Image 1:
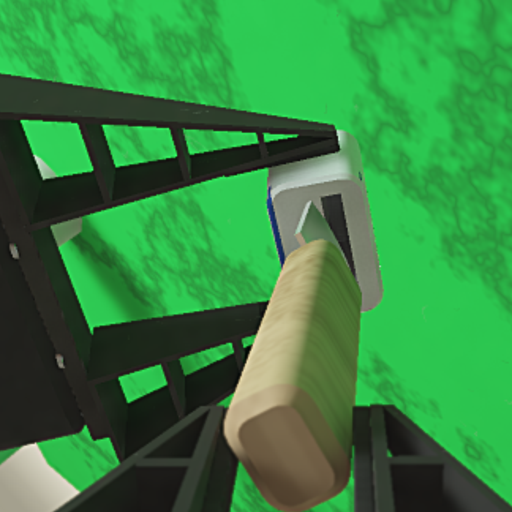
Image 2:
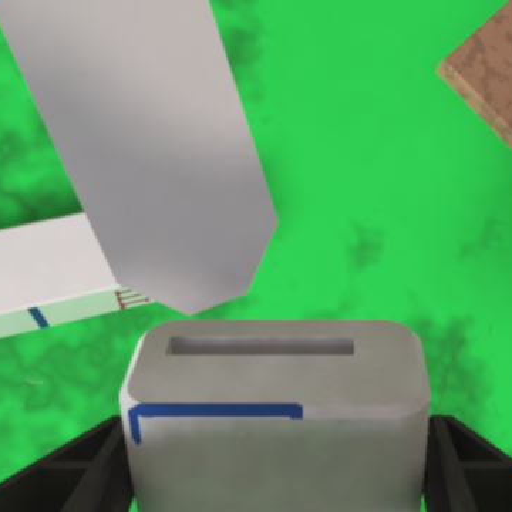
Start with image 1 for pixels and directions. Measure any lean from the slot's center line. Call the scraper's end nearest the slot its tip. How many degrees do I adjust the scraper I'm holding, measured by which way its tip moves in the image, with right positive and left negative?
-3.5°
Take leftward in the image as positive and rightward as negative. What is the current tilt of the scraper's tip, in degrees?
-3.5°
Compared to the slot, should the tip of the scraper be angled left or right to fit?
Left.
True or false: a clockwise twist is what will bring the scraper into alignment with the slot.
True
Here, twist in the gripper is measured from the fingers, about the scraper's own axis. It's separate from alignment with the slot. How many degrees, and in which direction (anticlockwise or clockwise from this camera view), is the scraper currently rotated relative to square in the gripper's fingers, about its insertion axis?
27.8°, anticlockwise
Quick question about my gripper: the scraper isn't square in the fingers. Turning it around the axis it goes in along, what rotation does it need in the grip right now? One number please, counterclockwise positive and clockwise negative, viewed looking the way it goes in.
-27.8°
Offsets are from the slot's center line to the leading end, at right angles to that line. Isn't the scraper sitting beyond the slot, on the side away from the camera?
No
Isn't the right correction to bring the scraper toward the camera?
No
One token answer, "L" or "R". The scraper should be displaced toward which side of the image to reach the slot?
R
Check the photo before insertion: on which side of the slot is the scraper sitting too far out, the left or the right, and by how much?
The left, 1.6 mm
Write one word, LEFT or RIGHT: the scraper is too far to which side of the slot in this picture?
LEFT
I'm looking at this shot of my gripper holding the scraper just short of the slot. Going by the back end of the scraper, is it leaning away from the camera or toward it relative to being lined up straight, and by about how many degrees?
Toward the camera, 14.5°
